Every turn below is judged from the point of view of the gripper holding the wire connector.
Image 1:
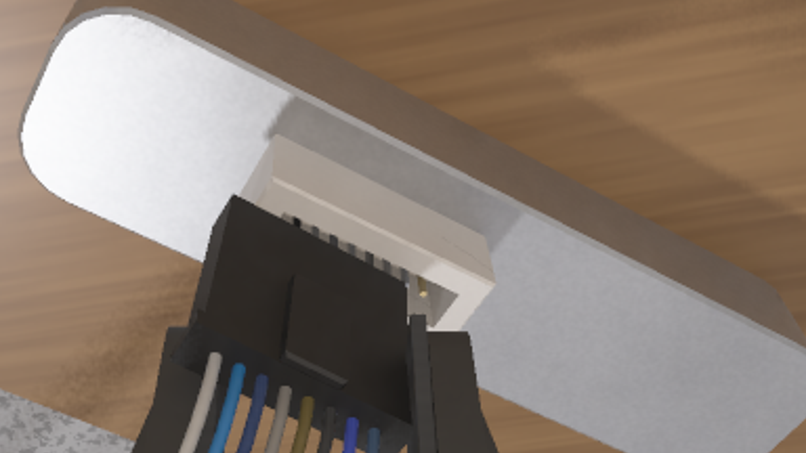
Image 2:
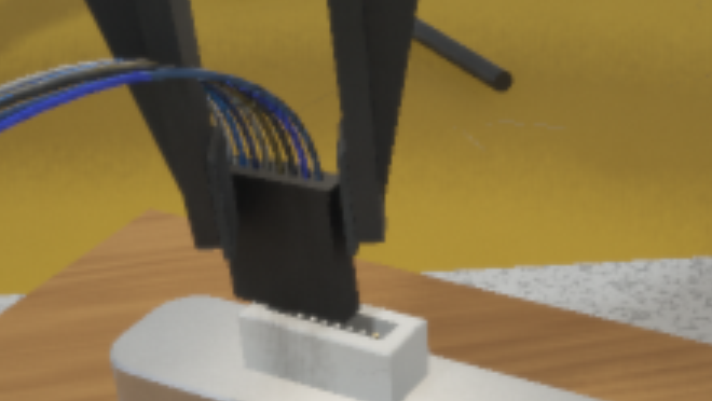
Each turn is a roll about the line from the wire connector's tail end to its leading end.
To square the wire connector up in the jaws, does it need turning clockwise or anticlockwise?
anticlockwise
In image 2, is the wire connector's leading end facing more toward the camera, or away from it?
away
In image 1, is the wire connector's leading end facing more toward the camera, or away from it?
away
